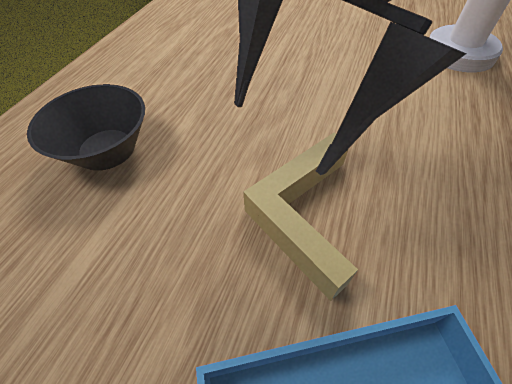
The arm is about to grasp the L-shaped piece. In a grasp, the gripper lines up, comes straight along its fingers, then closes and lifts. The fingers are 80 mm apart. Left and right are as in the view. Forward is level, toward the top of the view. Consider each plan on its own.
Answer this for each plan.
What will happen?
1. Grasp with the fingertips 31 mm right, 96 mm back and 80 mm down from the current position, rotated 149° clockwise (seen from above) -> A finger hits the tray on the way in.
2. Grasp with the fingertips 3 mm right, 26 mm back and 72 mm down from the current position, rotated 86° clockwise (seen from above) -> It's held firmly, and lifts cleanly.
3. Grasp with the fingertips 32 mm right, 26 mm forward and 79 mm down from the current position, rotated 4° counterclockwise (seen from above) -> It's held firmly, and lifts cleanly.
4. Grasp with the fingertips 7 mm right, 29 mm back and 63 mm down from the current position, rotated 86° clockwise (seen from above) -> It's held firmly, and lifts cleanly.
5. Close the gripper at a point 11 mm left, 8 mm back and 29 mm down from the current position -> The fingers miss it, and close on air.
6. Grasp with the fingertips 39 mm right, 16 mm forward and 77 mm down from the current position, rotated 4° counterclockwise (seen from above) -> It's held firmly, and lifts cleanly.
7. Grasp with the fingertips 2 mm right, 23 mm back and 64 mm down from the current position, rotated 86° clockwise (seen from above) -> It's held firmly, and lifts cleanly.
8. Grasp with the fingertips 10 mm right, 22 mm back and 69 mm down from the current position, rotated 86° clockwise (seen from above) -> It's held firmly, and lifts cleanly.
